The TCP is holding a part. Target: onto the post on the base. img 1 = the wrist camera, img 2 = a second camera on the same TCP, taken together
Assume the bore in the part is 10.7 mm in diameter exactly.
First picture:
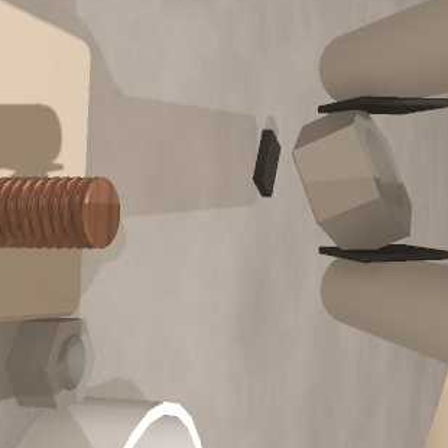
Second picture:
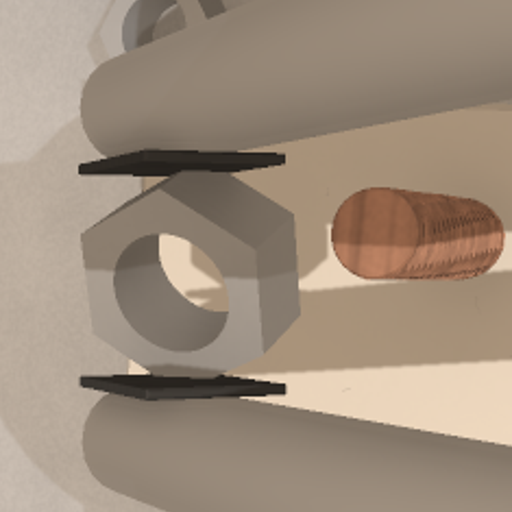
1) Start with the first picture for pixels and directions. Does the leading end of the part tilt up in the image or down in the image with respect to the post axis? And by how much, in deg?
Down, 22°
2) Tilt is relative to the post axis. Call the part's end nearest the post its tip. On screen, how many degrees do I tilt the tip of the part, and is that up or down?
22°, up
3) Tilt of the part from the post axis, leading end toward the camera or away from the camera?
Away
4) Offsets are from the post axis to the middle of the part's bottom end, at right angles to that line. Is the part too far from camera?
Yes
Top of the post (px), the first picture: [104, 212]
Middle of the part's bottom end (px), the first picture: [324, 192]
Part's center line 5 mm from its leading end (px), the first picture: [359, 177]
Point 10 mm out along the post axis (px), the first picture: [173, 213]
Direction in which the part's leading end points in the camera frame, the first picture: [-0.88, 0.37, 0.28]
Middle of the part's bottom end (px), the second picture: [212, 256]
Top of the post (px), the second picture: [372, 233]
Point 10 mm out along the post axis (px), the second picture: [333, 231]
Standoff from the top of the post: 29.8 mm
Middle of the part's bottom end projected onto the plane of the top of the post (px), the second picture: [347, 258]
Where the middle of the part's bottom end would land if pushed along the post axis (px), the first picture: [114, 193]
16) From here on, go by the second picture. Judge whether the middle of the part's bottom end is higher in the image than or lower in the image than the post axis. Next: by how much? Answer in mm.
Lower, 2.7 mm
